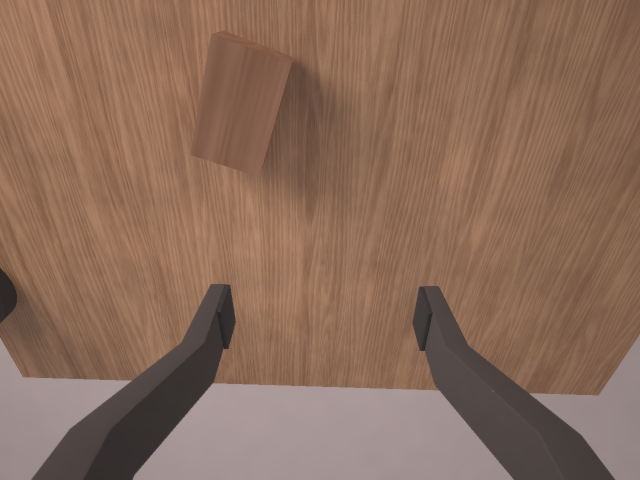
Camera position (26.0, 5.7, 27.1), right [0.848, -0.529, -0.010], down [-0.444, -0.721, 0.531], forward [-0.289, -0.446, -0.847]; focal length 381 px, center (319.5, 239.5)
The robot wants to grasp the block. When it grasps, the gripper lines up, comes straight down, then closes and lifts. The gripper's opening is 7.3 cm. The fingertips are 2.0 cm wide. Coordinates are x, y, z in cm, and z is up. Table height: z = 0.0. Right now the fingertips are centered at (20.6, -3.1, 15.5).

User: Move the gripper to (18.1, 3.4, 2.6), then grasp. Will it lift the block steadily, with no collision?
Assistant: Yes

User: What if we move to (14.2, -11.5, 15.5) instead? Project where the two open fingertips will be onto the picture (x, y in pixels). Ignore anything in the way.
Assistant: (238, 448) and (371, 450)

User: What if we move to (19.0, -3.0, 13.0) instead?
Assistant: (216, 280) and (371, 282)
